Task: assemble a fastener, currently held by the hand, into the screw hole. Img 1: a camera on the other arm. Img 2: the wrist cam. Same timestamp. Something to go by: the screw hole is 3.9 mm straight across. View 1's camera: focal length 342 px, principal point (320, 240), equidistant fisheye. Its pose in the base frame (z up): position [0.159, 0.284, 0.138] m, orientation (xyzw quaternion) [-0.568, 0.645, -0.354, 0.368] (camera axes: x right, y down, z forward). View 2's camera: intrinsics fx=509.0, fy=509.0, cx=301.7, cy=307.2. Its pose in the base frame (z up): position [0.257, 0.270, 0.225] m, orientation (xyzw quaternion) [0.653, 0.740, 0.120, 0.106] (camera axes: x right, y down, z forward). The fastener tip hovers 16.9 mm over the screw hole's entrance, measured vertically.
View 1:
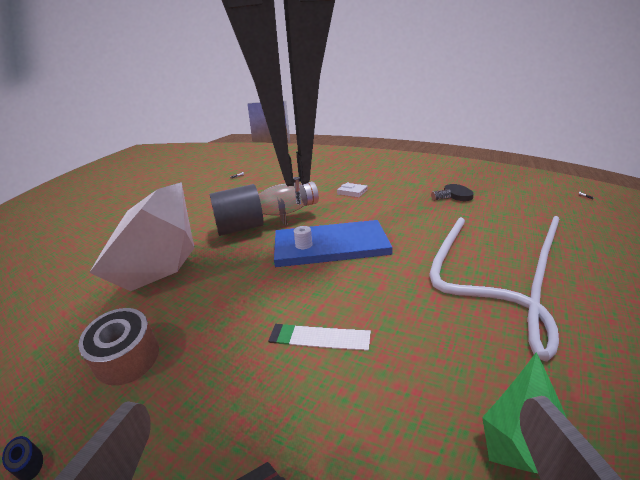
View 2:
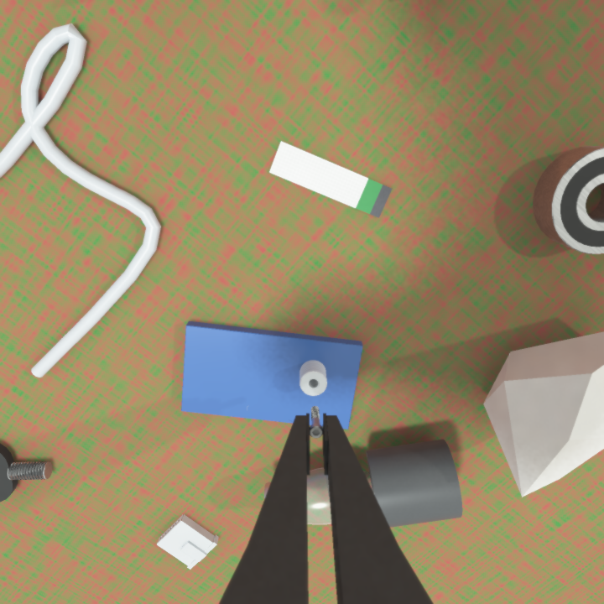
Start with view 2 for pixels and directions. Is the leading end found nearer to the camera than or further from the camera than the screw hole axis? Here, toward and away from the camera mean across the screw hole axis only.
further

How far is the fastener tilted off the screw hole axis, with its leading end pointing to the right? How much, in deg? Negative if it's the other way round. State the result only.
0
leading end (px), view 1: (298, 203)
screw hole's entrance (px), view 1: (302, 229)
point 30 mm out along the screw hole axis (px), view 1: (297, 183)
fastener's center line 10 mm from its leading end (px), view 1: (297, 188)
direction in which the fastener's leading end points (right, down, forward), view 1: [0.07, 0.86, 0.50]
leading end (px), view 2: (315, 409)
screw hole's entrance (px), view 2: (313, 384)
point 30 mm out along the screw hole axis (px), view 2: (315, 424)
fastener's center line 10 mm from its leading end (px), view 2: (315, 423)
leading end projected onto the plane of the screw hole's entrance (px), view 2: (313, 387)
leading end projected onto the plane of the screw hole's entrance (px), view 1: (301, 228)
